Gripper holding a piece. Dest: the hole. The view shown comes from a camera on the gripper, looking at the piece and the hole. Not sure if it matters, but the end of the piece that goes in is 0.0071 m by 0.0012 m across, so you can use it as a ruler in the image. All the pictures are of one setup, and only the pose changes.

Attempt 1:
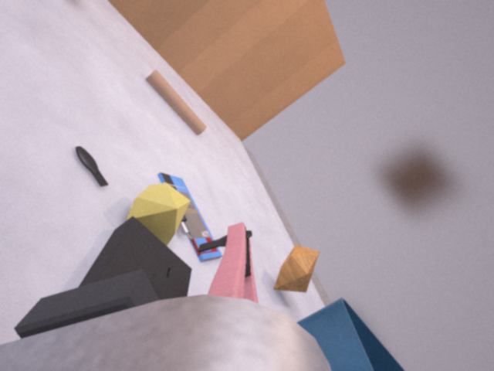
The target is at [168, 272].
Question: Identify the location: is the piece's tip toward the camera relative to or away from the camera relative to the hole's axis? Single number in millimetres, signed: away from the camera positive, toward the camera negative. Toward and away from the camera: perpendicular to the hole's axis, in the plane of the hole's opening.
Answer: 0
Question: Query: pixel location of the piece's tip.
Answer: [199, 248]
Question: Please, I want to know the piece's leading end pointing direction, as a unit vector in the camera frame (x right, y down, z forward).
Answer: [-0.95, 0.29, 0.09]

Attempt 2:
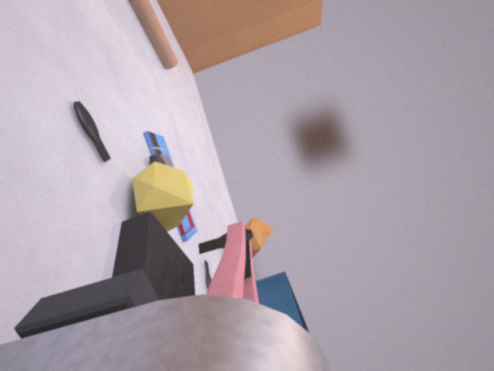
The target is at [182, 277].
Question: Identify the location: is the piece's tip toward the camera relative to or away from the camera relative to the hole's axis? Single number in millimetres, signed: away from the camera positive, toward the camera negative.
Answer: 5
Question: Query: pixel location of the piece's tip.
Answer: [198, 248]
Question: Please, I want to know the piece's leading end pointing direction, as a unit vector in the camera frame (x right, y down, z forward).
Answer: [-0.96, 0.28, 0.02]

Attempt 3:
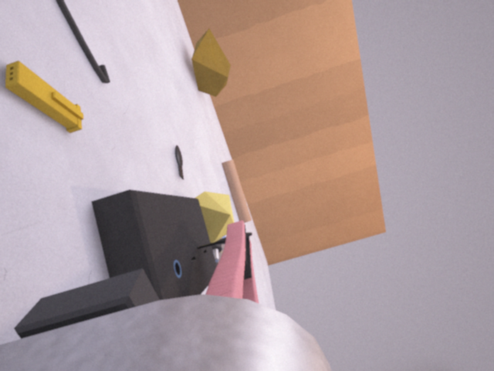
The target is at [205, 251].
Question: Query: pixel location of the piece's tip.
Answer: [198, 247]
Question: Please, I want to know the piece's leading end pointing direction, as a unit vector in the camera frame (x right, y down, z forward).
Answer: [-0.96, 0.27, 0.12]

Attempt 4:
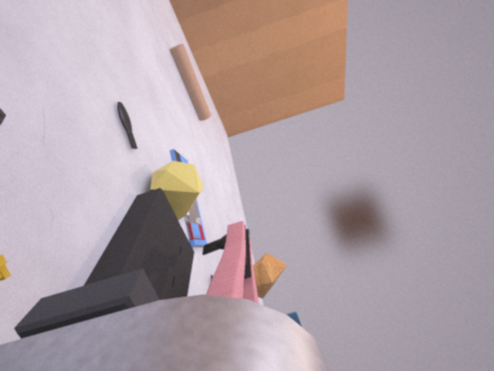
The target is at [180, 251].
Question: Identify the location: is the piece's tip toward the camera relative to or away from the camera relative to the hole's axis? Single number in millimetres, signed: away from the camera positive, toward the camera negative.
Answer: -2
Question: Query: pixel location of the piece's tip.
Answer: [203, 250]
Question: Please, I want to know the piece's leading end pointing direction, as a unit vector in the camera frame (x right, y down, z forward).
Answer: [-0.85, 0.39, 0.35]

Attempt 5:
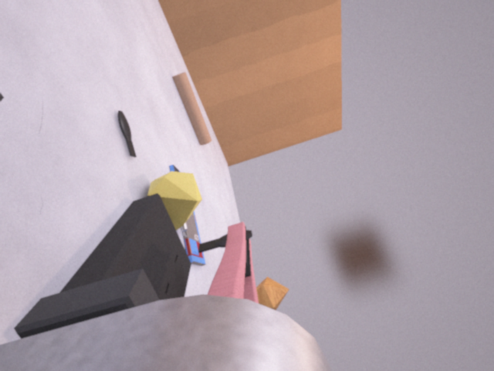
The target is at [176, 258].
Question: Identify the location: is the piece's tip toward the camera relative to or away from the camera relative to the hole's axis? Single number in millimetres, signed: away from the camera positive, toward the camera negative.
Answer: -1
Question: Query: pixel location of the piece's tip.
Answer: [199, 248]
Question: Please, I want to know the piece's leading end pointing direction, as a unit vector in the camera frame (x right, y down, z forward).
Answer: [-0.95, 0.29, 0.09]

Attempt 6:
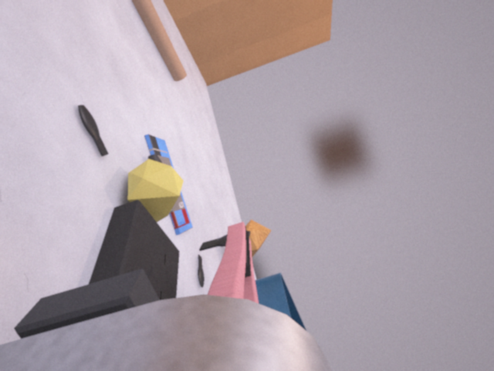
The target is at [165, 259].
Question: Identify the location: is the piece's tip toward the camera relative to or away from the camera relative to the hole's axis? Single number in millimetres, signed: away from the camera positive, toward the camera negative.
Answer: -5
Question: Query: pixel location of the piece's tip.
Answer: [201, 246]
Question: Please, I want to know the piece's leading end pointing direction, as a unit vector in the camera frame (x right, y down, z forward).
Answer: [-0.90, 0.30, 0.32]
